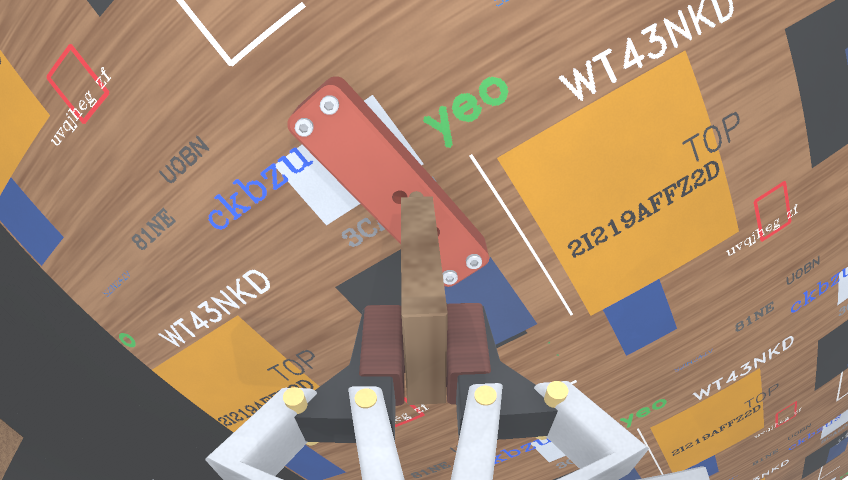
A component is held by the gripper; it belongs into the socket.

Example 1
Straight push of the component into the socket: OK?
No. Twist the component 37.6 degrees counterclockwise, as seen from its tail end. Then slide it straight in.

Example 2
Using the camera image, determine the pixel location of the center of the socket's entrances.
[416, 215]

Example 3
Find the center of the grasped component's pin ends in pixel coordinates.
[416, 220]

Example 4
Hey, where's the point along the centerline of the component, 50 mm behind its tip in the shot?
[422, 317]

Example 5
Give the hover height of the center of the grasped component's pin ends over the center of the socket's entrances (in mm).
3.5 mm

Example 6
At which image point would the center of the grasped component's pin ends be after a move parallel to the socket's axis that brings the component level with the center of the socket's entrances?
[416, 215]

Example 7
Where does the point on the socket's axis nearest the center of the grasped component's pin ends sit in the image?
[416, 220]

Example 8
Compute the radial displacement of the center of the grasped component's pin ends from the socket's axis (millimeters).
0.1 mm
